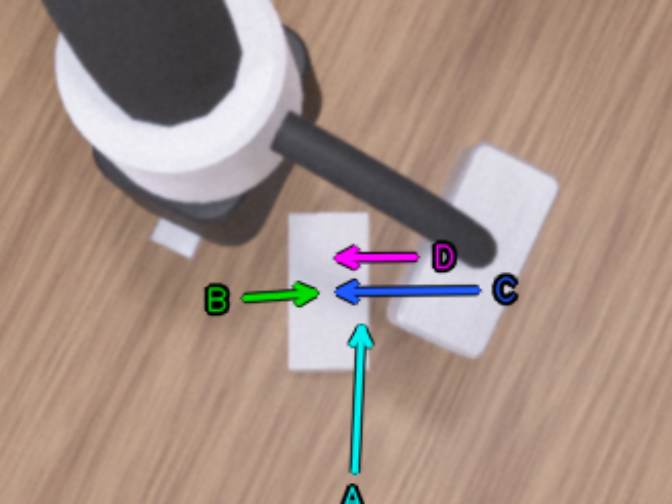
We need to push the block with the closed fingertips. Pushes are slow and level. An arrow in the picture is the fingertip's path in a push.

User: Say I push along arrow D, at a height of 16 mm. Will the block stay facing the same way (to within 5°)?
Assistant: No.
